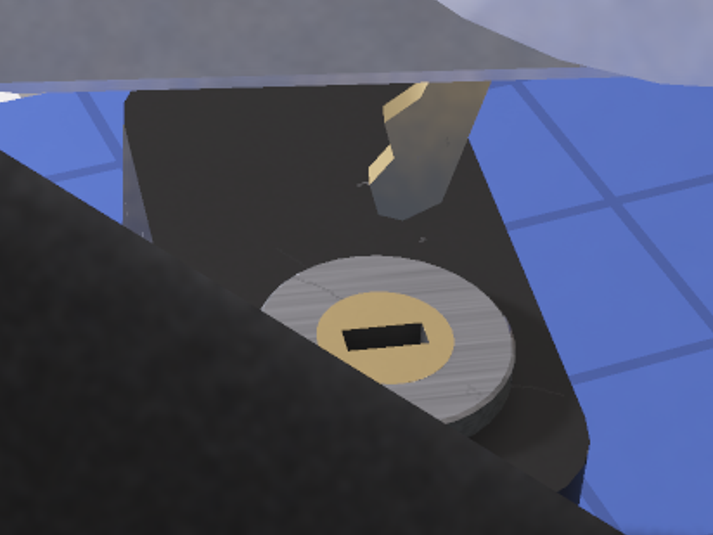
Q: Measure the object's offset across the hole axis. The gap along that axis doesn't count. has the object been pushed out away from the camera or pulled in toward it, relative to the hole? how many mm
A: pulled in toward the camera, 6.1 mm
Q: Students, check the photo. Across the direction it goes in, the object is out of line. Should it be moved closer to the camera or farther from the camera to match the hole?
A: Farther
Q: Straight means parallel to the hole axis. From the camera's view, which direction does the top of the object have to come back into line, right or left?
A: Left
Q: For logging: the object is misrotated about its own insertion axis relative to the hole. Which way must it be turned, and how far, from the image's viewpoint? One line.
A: counterclockwise 11 degrees
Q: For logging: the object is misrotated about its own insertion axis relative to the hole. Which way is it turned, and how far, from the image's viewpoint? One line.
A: clockwise 11 degrees
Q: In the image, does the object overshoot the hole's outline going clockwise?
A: Yes.
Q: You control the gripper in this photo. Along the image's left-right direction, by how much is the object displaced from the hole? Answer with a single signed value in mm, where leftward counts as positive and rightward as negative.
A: +0.8 mm
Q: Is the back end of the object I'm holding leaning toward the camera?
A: No.
